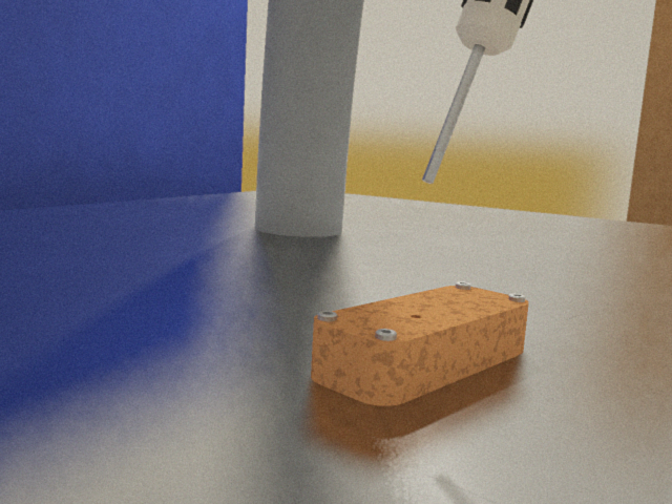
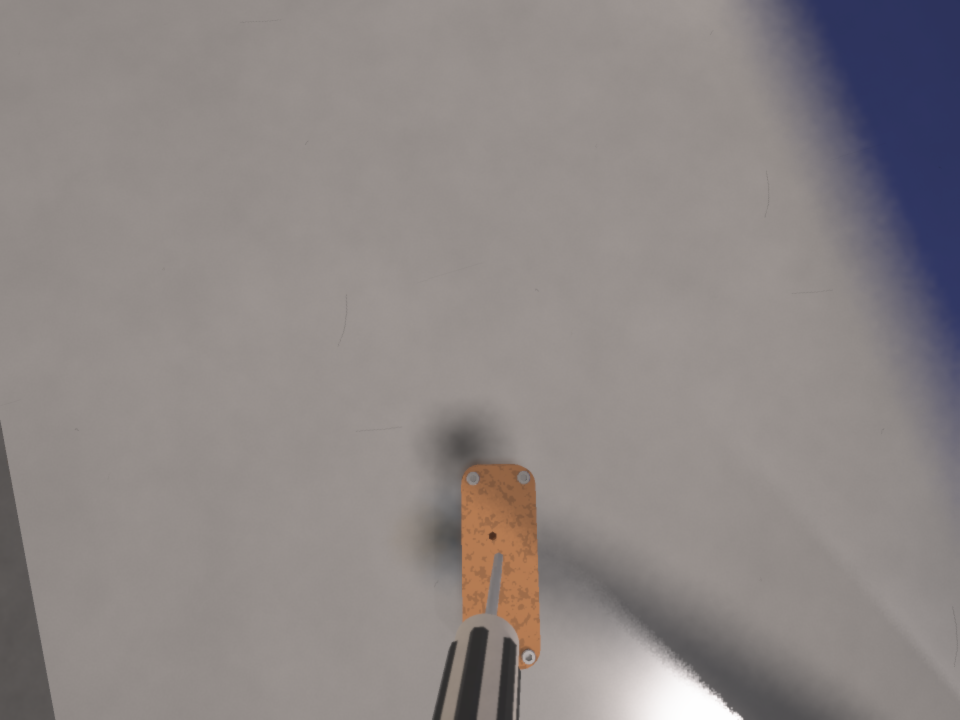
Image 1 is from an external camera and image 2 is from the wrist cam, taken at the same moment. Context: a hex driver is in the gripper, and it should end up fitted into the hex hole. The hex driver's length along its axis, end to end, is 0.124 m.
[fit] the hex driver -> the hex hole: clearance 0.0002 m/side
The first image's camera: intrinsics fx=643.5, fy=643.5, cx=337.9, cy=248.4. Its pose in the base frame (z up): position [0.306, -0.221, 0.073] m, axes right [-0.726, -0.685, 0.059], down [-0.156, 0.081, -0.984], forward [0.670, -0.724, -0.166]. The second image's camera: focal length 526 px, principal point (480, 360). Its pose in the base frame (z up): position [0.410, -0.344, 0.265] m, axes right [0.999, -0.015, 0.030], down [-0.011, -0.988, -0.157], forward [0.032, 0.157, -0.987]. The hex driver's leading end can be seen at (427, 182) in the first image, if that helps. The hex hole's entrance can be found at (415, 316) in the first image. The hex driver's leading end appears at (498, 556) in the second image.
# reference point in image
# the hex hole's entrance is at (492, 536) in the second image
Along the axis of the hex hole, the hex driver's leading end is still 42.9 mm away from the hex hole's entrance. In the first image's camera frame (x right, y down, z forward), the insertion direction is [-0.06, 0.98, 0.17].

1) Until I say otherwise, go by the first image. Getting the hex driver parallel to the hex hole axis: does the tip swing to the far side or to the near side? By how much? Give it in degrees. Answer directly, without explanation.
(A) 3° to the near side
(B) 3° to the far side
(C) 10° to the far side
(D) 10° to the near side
C
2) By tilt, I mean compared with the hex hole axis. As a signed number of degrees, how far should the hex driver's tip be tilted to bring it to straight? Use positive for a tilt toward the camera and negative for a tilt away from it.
-10°
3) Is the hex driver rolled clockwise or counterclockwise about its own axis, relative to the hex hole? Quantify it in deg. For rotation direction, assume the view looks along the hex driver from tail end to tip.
Can't tell exactly from this view: probably between 20° clockwise and 8° counterclockwise. I'd look again from closer, or from another side.
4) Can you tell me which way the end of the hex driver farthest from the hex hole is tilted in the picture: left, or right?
Right
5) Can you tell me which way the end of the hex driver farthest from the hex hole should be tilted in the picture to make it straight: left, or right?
Left
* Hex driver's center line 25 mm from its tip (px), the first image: (456, 106)
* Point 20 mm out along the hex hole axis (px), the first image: (420, 255)
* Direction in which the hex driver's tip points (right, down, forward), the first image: [-0.36, 0.93, 0.03]
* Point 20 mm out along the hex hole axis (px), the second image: (495, 544)
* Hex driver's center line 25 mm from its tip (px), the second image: (493, 596)
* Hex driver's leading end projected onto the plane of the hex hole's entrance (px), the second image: (492, 536)
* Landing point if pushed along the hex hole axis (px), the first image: (416, 316)
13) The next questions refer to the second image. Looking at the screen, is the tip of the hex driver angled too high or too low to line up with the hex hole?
Too high
